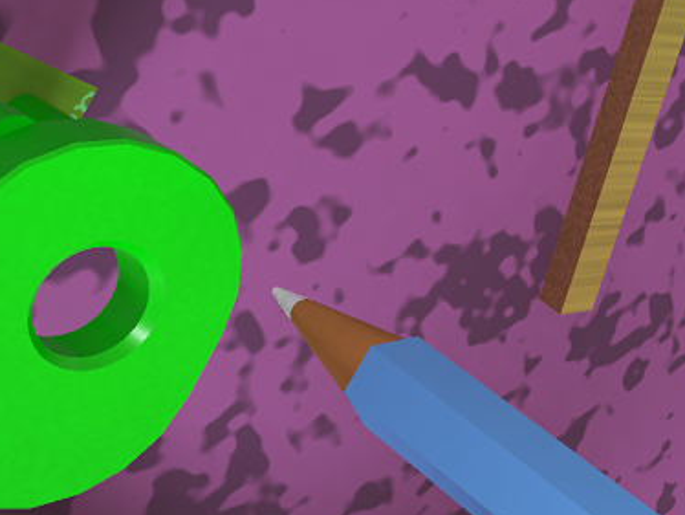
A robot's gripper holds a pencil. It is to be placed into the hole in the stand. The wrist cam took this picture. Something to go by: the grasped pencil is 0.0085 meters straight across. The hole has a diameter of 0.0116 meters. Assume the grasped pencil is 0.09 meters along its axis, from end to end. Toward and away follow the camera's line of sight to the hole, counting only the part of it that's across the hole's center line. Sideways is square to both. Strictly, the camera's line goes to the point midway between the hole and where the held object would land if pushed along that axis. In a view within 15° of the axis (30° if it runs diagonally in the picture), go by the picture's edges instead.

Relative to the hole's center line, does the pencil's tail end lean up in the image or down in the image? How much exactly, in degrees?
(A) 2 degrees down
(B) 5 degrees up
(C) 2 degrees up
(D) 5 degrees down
D
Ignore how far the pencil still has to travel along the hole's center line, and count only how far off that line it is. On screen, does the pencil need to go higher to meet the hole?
No
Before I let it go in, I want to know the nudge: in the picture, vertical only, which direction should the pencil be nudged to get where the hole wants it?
Down
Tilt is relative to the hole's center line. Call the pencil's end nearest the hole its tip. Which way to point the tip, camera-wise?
Toward the camera.
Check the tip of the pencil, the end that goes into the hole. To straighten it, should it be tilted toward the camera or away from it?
Toward the camera
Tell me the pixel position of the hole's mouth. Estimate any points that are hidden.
(98, 306)
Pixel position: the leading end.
(276, 291)
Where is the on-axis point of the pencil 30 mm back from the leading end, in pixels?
(476, 447)
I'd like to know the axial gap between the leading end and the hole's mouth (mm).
20.9 mm
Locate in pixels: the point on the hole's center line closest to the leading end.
(235, 396)
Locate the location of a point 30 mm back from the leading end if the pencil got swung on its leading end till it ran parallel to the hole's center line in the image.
(517, 435)
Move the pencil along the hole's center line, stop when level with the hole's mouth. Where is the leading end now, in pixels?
(136, 206)
